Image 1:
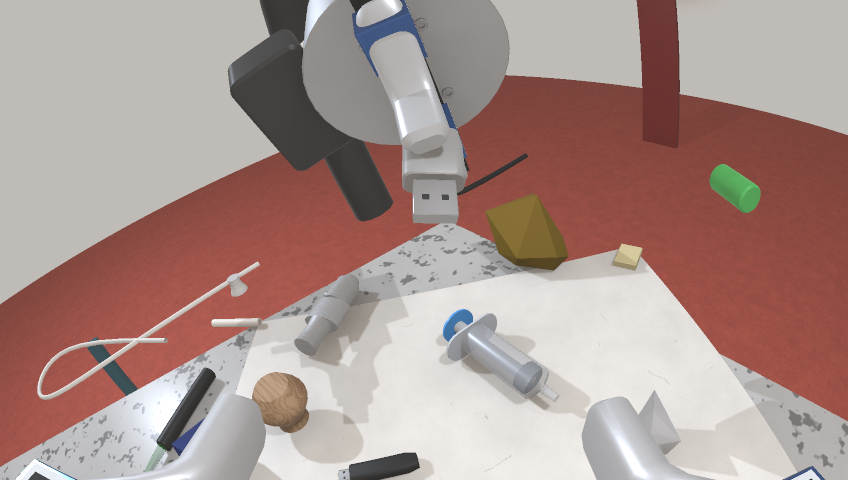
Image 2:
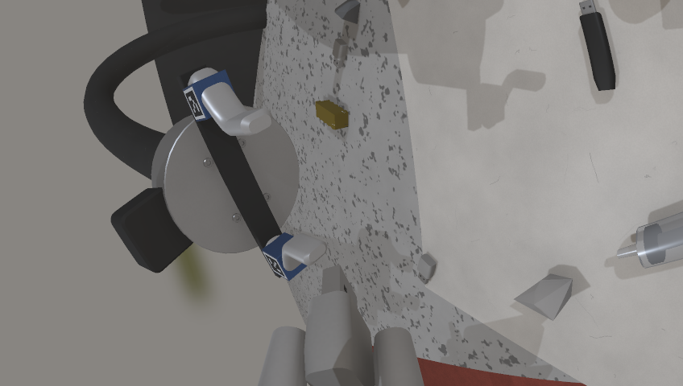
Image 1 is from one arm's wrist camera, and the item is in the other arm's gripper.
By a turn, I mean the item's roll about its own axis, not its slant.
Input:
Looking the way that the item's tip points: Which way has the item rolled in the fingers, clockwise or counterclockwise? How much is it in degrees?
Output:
counterclockwise, 22.1°
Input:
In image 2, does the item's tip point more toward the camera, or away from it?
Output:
away
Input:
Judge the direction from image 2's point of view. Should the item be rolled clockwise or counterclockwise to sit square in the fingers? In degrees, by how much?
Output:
clockwise, 22.1°
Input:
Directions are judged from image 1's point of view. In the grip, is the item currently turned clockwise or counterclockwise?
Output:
clockwise
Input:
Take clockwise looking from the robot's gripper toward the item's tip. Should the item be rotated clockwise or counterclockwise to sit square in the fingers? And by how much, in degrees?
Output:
clockwise, 22.1°
